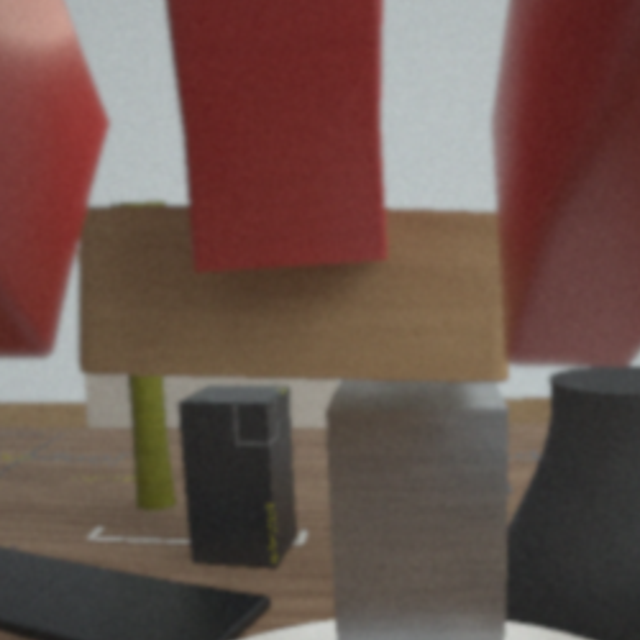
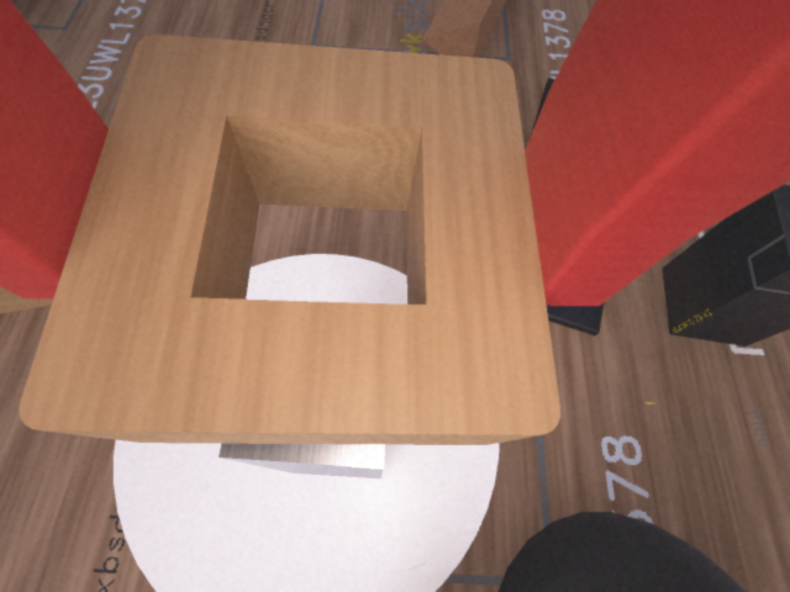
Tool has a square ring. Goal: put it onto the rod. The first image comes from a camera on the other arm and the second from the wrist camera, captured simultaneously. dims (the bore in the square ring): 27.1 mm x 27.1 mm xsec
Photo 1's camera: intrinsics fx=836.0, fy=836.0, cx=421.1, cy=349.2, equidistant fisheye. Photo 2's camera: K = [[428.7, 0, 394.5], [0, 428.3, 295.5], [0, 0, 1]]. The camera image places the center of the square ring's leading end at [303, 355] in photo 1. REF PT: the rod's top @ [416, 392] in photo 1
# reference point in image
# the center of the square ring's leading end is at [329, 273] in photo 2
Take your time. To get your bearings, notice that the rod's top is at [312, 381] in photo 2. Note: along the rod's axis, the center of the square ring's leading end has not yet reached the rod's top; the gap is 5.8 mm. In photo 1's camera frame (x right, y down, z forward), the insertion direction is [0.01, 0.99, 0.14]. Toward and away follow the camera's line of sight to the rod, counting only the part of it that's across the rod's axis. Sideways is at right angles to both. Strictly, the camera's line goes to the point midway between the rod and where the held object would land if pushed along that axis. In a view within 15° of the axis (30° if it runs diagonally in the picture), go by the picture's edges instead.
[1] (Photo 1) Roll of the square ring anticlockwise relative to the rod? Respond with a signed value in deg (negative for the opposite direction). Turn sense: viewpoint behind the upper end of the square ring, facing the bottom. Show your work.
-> Across its bottom, its midline runs from [131, 352] to [481, 359]
Matched to the rod, that would run from [134, 351] to [482, 360]
So it's rolled about 3° anticlockwise
Final answer: 3
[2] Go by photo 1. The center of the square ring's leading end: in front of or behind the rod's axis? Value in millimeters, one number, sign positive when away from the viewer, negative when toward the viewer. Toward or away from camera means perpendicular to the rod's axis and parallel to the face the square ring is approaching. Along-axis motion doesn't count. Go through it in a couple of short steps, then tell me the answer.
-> Photo 1: bottom at [303, 355], rod at [416, 392]
Photo 2: bottom at [329, 273], rod at [312, 381]
Let g be the gap along the axis, d the offset away from photo 1's camera, and s the offset to the right in photo 1
s ≈ -17.6 mm
In photo 1 it looks 6.0 mm out along the axis: 0.98 g + 0.19 d + 0.01 s = 6.0
In photo 2 it looks 11.8 mm across the axis (right is positive): 0.83 d - 0.55 s = 11.8
Solving: g = 5.8 mm, d = 2.6 mm
Final answer: 2.6
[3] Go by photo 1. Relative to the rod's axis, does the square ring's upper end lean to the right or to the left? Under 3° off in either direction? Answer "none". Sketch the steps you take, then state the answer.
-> Bottom at [303, 355]
10 mm back along its center line: [304, 292]
If it were straight, that would be at [301, 292]
The difference has a component of 2.8 px to the right
At about 6.36 px/mm, that's 2.8 / 6.36 = 0.4 mm
Its upper end leans asin(0.4 / 10) = 2° that way, so its bottom points to the left
Final answer: none
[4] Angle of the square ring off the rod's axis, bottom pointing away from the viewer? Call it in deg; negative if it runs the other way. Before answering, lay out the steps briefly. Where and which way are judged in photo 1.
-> If it were straight, the square ring would be seen about 82° from end-on
It's seen about 84° from end-on
Its upper end leans 84 - 82 = 2° away from the viewer, so its bottom points toward the viewer
Final answer: -2
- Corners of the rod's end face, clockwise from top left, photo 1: [341, 378], [491, 376], [508, 408], [325, 411]
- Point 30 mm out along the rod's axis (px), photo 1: [413, 198]
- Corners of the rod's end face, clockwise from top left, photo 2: [251, 306], [393, 315], [383, 468], [218, 457]
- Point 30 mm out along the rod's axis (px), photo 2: [272, 314]
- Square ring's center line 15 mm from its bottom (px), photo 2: [322, 228]
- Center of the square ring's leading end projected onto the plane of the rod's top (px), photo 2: [332, 288]
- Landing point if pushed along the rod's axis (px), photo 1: [305, 392]
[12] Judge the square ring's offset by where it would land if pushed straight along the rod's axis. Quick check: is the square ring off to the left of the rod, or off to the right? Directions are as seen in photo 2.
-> It's off to the right.
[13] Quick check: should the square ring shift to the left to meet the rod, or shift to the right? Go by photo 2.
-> It should shift to the left.
